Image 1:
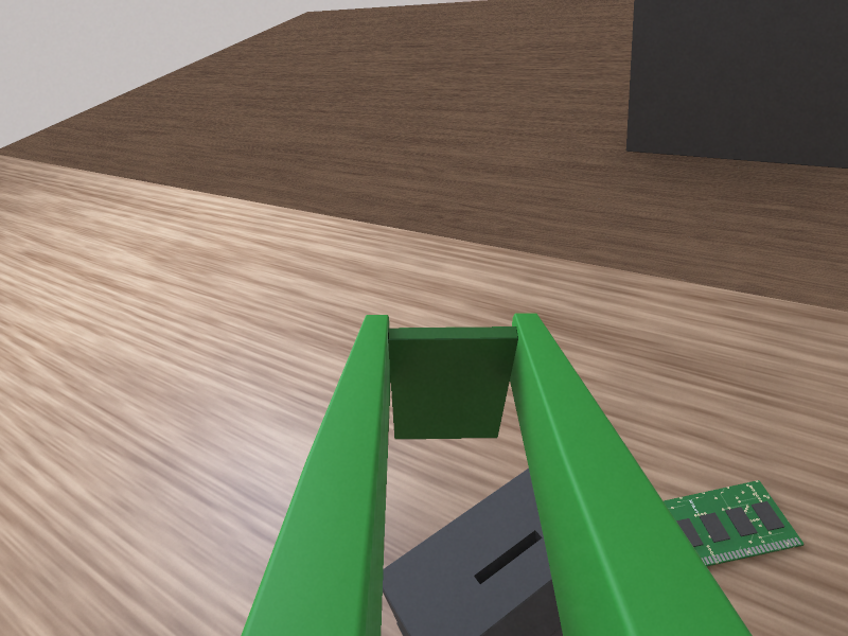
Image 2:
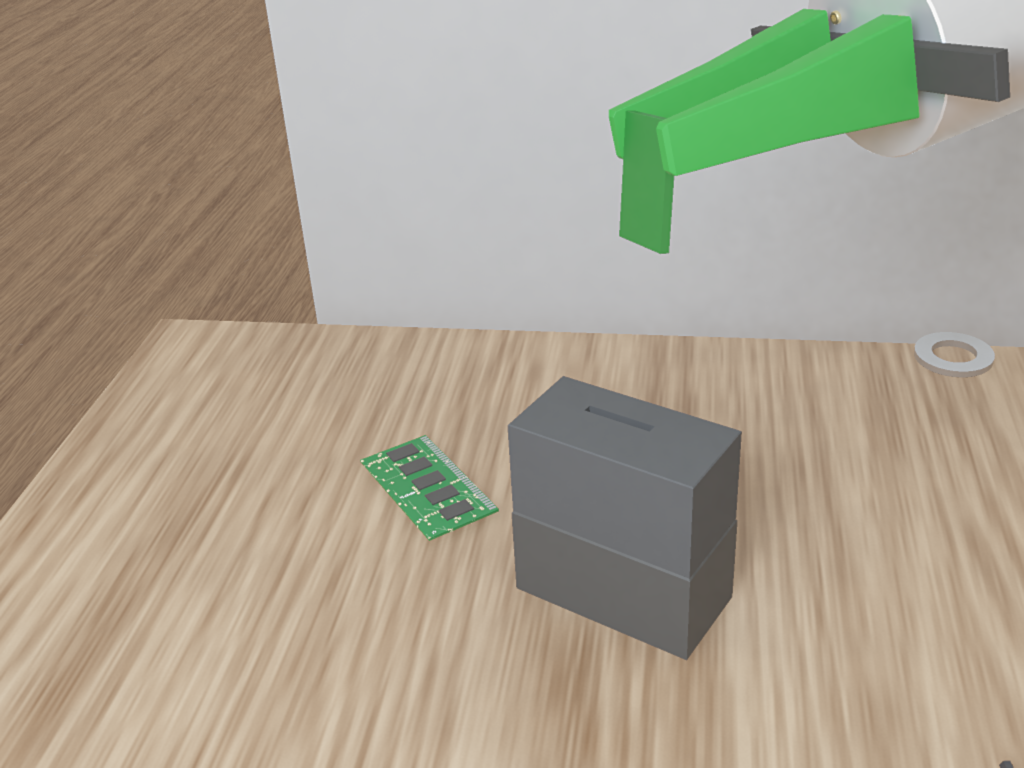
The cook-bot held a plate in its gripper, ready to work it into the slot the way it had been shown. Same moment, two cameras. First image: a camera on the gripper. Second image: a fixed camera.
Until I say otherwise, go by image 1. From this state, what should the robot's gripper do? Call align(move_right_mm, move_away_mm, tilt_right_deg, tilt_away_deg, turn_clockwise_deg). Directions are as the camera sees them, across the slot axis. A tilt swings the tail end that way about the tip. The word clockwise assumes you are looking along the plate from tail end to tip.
align(12.0, 2.4, -9, 10, -32)
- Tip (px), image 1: (445, 433)
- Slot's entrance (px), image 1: (508, 556)
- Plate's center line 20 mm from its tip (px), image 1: (448, 394)
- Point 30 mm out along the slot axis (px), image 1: (501, 513)
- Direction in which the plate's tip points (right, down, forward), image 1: [-0.01, 0.66, 0.75]
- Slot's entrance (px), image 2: (619, 418)
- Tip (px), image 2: (643, 244)
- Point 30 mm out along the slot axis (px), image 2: (618, 353)
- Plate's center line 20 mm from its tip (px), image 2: (646, 188)
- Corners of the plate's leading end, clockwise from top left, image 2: (618, 236), (627, 235), (669, 253), (660, 254)
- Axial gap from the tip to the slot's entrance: 80.2 mm
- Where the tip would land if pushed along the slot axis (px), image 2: (641, 430)
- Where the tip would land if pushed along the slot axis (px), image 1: (478, 568)
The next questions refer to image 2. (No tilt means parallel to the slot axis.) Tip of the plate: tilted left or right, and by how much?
Left by 3°
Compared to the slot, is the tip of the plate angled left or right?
Left.
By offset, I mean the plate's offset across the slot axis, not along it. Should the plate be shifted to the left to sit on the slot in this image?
Yes
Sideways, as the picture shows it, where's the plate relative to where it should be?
Too far right
